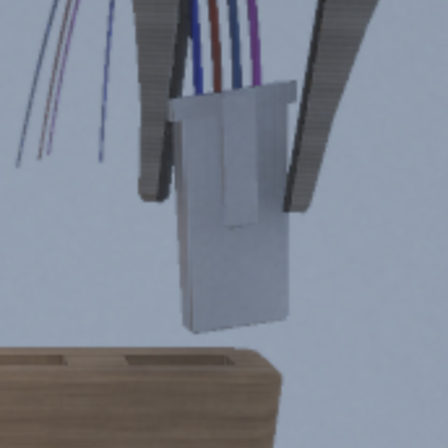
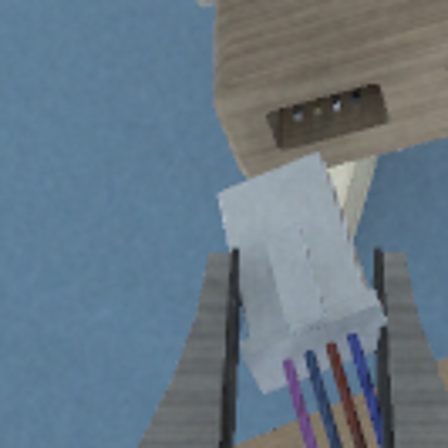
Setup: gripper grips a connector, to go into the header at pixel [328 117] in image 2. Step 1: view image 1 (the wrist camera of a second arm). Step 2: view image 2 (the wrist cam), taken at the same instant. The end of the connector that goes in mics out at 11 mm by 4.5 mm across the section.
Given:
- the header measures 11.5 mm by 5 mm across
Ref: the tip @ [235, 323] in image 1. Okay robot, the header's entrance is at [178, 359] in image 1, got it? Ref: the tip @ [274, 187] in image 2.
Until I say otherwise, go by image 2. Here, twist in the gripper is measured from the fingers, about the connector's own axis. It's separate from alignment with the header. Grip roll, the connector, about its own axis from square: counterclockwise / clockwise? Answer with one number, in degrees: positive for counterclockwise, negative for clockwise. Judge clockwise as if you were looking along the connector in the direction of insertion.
20

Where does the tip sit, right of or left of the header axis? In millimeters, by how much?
5.7 mm left

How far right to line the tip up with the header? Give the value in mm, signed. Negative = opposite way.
5.7

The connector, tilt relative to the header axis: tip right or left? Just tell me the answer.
Left

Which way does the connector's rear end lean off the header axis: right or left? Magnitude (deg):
8 degrees right

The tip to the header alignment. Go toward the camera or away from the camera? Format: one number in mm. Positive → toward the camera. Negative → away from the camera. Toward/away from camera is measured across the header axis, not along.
5.8

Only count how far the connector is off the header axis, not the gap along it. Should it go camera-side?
Yes.

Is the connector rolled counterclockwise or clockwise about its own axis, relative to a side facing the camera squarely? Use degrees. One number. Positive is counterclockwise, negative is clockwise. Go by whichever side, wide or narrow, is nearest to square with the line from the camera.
8

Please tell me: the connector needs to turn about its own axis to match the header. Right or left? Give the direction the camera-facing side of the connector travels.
Right

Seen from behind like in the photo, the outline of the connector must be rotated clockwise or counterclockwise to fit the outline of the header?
clockwise
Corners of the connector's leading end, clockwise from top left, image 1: [181, 327], [277, 312], [290, 319], [191, 335]
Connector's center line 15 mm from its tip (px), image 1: [230, 183]
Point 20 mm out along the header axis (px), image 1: [196, 165]
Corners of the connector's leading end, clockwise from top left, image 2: [215, 191], [318, 149], [333, 182], [232, 224]
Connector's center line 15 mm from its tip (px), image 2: [301, 282]
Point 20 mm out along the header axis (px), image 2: [340, 251]
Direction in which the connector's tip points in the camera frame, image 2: [-0.17, -0.63, 0.76]
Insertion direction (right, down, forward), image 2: [-0.03, -0.67, 0.74]
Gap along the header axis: 3.1 mm
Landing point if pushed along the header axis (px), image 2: [274, 168]
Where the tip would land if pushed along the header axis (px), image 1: [232, 350]

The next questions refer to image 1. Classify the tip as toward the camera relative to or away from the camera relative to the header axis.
Away

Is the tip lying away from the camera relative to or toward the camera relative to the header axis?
Away

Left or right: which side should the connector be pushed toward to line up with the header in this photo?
left

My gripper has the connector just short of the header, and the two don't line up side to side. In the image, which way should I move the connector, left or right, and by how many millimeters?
Left, 5.7 mm
